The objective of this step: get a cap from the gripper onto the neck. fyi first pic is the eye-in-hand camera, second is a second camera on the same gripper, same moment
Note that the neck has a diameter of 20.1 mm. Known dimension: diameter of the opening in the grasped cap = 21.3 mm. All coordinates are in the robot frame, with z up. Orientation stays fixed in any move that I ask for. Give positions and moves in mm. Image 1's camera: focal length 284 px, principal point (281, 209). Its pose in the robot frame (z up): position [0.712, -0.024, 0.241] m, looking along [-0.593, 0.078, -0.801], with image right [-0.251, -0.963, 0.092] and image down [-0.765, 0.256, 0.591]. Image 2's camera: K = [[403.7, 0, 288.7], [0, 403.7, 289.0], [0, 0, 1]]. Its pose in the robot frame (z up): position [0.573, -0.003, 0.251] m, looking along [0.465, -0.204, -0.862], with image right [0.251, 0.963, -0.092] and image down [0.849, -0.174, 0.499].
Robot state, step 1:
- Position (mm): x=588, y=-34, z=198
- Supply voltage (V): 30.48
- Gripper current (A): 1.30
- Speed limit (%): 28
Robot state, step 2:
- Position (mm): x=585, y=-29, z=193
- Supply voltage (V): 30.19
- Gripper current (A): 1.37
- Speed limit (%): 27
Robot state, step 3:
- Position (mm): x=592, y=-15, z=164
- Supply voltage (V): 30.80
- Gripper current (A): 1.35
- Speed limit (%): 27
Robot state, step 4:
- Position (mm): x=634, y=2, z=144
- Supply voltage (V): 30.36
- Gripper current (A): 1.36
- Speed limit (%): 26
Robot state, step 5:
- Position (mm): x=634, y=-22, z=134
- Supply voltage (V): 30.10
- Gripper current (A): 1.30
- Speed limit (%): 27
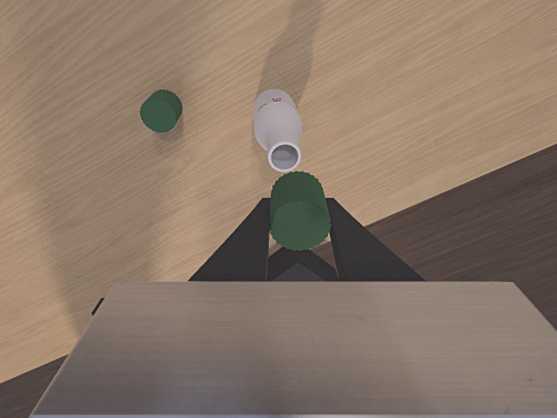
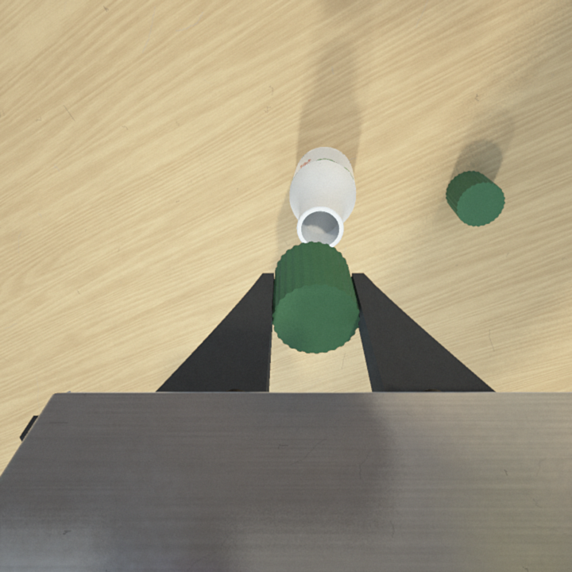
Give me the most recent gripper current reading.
1.30 A
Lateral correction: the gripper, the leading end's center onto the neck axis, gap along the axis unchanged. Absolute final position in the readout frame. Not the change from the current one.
x=634, y=-20, z=134
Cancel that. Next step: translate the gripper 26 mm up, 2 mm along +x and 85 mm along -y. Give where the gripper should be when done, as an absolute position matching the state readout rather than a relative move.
x=636, y=-107, z=160
